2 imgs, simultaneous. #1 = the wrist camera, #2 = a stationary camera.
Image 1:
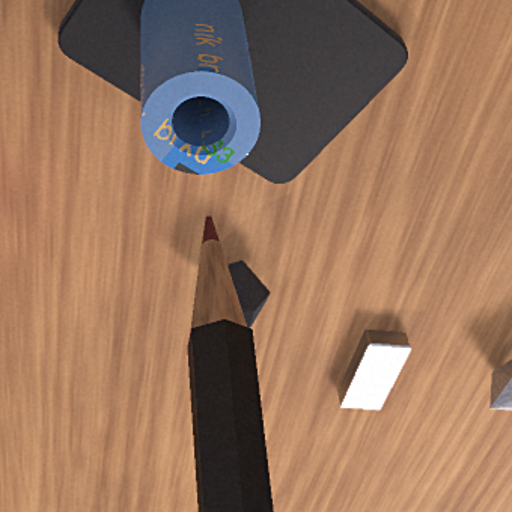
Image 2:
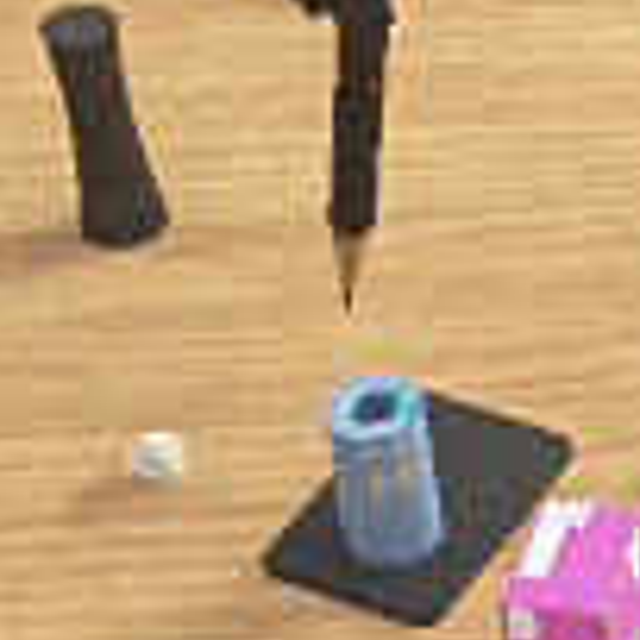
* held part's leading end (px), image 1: (208, 217)
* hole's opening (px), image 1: (201, 125)
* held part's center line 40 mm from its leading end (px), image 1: (229, 442)
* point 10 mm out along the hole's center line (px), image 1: (203, 157)
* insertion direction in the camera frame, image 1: [-0.11, -0.73, 0.67]
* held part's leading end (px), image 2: (346, 308)
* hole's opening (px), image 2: (372, 405)
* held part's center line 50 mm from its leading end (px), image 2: (357, 121)
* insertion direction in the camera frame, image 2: [0.00, 0.76, 0.65]
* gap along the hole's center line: 29.2 mm
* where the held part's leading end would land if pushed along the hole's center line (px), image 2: (364, 407)
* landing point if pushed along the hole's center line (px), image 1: (200, 117)

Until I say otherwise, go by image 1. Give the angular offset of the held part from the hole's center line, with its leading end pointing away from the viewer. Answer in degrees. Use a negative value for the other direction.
-10

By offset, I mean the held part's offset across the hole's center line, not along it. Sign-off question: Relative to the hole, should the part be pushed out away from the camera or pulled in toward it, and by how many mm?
Out away from the camera, 1.8 mm

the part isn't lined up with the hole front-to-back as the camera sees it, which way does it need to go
back, away from the camera
